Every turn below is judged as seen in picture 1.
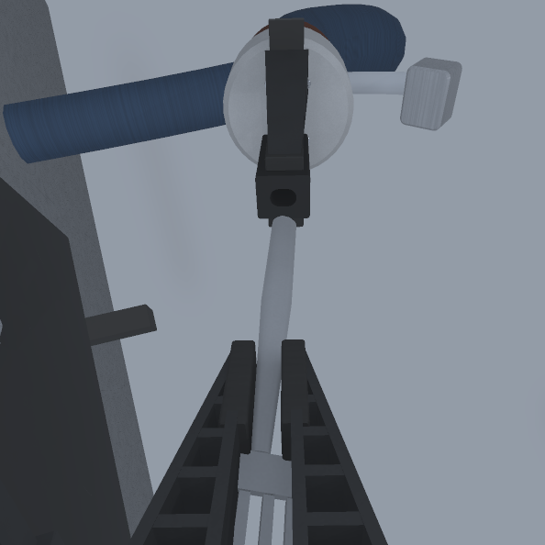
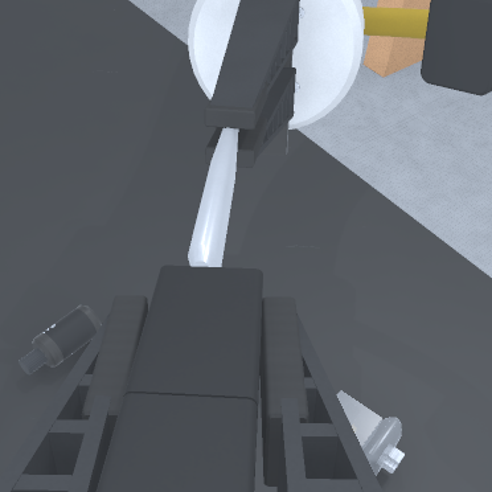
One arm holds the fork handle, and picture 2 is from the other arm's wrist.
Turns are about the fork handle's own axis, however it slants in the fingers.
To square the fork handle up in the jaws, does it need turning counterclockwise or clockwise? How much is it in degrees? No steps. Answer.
Counterclockwise, 14 deg
